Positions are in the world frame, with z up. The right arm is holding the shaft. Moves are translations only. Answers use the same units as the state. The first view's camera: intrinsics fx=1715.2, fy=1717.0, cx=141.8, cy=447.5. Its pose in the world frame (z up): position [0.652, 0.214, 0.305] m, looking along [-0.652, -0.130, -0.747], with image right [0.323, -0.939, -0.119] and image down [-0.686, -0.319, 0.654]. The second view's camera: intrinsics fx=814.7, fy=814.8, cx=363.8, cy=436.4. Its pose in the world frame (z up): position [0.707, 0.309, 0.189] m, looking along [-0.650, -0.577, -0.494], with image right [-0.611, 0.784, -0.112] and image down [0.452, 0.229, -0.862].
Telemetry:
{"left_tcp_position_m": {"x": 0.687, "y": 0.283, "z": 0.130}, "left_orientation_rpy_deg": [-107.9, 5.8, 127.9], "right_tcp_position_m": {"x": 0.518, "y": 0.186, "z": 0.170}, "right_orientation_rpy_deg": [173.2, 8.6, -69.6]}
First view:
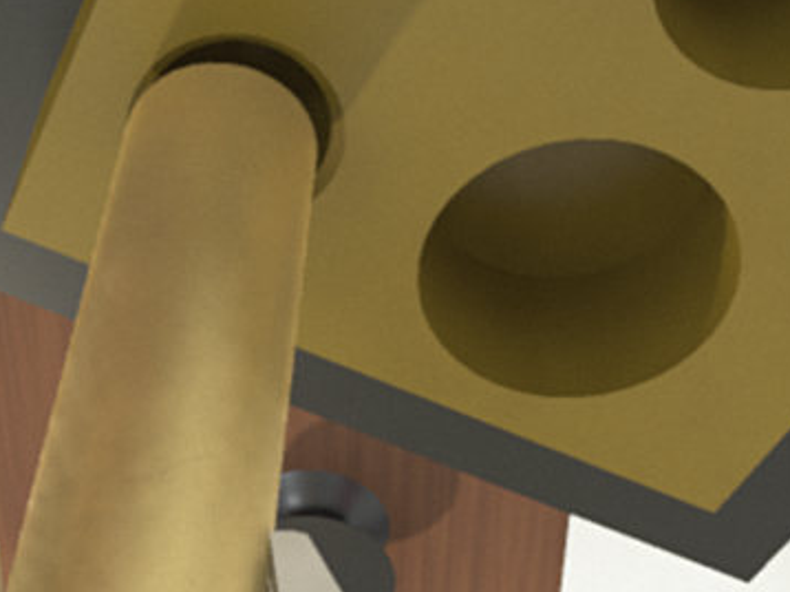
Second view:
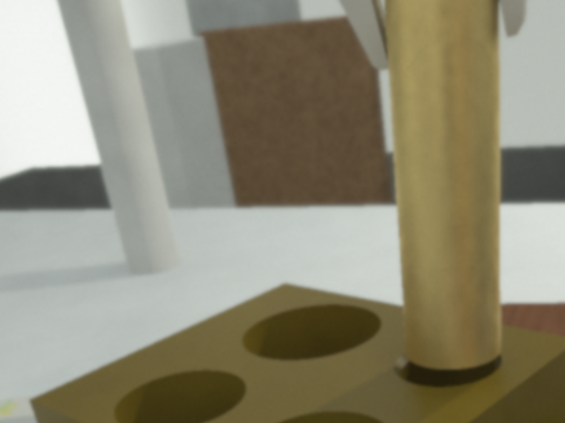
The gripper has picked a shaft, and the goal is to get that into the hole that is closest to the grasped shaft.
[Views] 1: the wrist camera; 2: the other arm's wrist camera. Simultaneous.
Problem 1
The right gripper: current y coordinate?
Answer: 0.186 m
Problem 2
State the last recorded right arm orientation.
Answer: [173.2, 8.6, -69.6]
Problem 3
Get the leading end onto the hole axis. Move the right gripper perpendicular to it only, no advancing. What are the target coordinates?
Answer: {"x": 0.519, "y": 0.184, "z": 0.170}
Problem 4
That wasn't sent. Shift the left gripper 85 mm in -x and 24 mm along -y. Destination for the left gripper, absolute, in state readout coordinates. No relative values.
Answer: {"x": 0.602, "y": 0.259, "z": 0.130}
